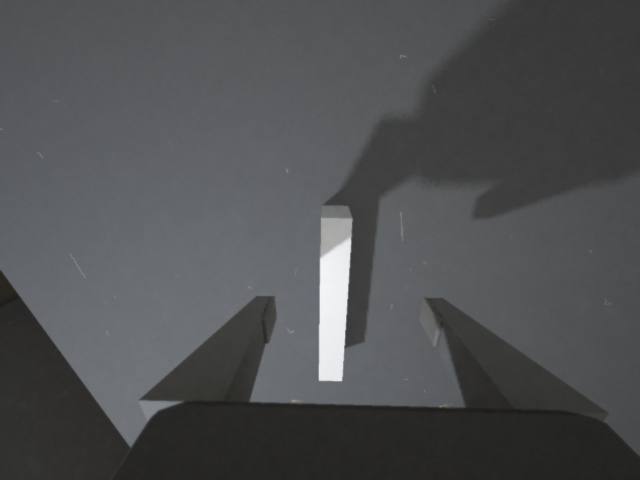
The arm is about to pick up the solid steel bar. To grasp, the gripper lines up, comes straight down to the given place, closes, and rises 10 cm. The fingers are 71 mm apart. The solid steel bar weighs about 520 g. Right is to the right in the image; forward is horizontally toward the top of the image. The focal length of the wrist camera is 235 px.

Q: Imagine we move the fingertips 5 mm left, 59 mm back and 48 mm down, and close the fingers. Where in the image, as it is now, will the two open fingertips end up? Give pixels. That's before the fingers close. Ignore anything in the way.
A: (287, 329) and (379, 330)

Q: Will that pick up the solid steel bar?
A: Yes
